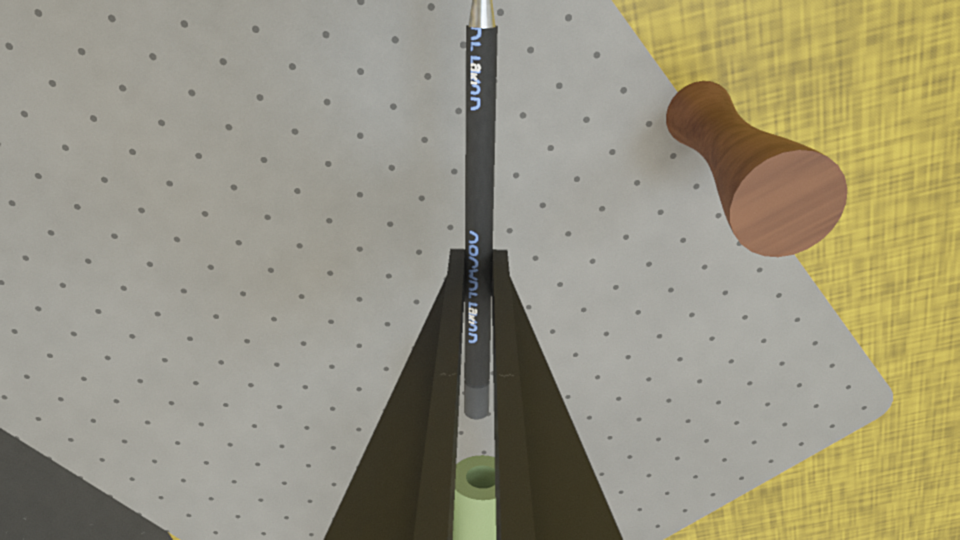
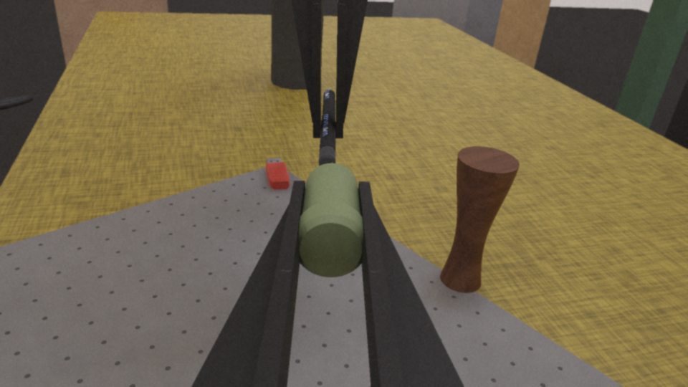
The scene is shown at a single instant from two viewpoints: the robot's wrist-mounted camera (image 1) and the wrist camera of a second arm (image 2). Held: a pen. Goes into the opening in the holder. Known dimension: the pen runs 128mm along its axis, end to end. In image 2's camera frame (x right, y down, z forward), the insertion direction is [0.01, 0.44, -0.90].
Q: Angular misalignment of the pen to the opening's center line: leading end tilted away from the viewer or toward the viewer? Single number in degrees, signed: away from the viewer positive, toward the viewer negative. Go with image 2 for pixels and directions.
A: 0
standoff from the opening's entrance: 23.8 mm
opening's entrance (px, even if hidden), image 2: (331, 187)
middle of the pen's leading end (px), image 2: (327, 163)
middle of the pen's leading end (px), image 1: (476, 414)
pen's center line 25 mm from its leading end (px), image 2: (327, 143)
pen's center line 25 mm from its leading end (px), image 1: (477, 341)
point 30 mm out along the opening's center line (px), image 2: (332, 158)
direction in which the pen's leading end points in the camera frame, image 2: [0.02, 0.43, -0.90]
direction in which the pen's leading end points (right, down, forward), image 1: [-0.01, 0.90, 0.43]
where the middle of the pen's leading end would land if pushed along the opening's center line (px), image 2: (326, 187)
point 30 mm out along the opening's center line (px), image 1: (484, 397)
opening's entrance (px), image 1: (482, 476)
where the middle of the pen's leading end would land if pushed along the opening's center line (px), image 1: (475, 476)

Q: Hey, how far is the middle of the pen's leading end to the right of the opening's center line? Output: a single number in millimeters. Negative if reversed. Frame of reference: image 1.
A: -2.2
